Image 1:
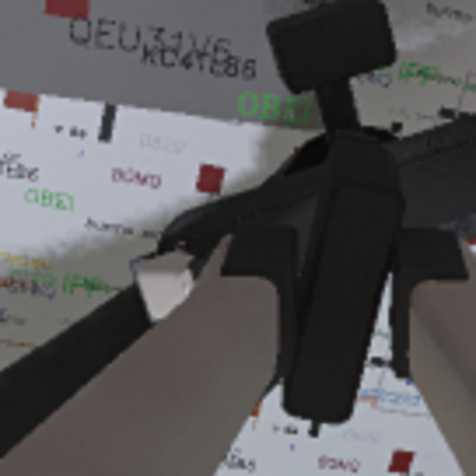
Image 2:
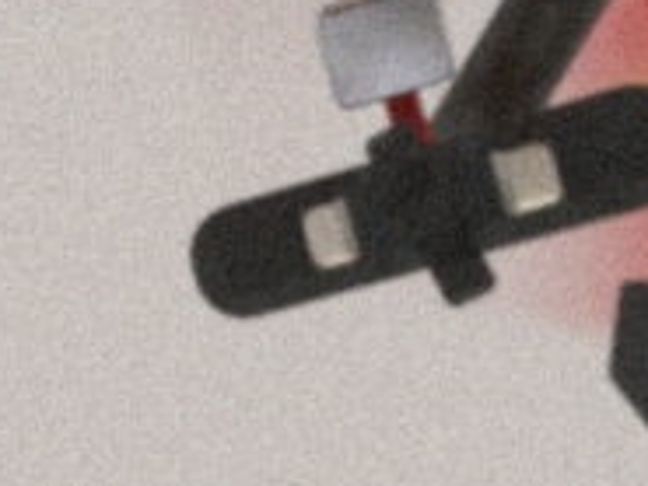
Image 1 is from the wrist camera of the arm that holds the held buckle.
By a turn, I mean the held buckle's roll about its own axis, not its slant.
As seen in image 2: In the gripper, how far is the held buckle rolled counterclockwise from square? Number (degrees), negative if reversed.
+11.9
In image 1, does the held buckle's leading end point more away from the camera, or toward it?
Away
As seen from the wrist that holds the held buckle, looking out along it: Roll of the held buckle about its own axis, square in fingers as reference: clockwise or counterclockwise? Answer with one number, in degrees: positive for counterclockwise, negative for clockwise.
-11.9
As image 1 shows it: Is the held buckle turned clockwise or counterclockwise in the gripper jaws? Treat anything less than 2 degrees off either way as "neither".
Clockwise
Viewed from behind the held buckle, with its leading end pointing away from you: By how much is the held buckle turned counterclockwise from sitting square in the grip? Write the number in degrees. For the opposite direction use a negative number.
-11.9
